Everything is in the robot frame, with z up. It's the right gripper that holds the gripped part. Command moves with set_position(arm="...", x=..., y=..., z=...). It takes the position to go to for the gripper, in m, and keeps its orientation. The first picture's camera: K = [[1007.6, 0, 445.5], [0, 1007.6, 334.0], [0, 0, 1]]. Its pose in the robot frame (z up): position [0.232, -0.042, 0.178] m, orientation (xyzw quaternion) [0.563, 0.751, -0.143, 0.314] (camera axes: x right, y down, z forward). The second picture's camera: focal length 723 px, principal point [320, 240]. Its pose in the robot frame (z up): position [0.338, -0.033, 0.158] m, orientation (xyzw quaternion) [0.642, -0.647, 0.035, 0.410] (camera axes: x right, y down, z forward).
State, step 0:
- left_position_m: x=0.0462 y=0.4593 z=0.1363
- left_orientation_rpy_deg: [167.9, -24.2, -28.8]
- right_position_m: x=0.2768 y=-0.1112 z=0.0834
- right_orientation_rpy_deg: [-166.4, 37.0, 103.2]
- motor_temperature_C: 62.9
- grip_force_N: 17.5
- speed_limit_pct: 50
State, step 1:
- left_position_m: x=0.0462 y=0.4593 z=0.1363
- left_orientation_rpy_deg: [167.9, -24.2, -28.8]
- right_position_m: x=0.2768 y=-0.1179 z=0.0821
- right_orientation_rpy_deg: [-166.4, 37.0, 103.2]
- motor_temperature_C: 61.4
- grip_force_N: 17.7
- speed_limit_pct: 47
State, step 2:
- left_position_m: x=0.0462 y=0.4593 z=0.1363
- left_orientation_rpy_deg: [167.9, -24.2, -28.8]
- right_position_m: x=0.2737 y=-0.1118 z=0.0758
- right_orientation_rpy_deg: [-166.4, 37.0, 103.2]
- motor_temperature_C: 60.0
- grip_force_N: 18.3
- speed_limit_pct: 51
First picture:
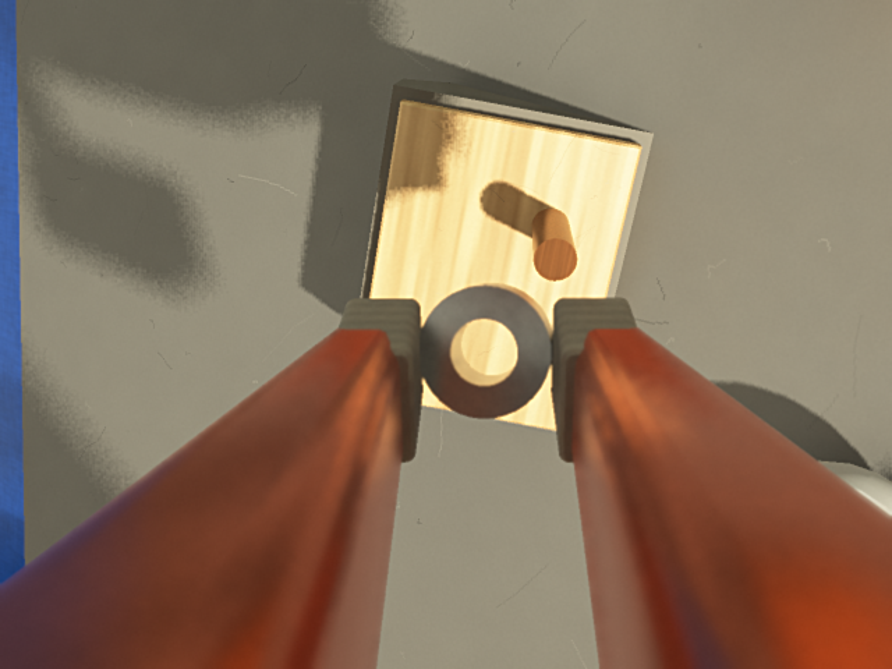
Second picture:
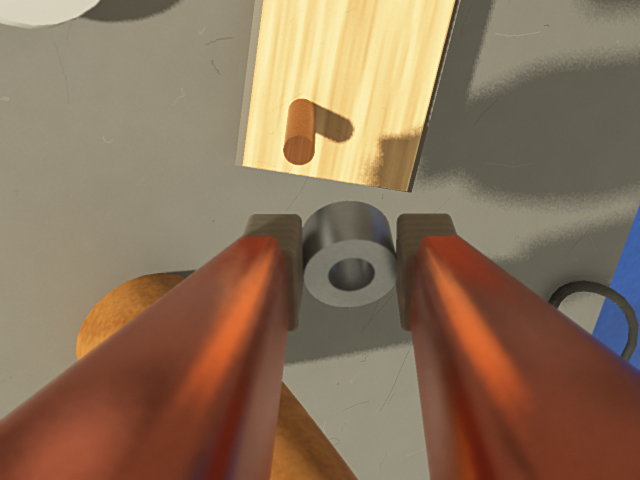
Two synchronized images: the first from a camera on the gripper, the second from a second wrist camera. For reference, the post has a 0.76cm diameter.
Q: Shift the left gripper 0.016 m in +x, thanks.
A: set_position(arm="left", x=0.0622, y=0.4593, z=0.1363)

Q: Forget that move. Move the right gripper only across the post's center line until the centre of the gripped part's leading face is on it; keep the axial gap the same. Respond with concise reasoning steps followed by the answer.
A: Now at x=0.2737 y=-0.1118 z=0.0758
Move by x=-0.0028 y=0.0078 z=-0.0056
x: 0.2737 - 0.0028 = 0.2709
y: -0.1118 + 0.0078 = -0.1040
z: 0.0758 - 0.0056 = 0.0702
Answer: set_position(arm="right", x=0.2709, y=-0.1040, z=0.0702)
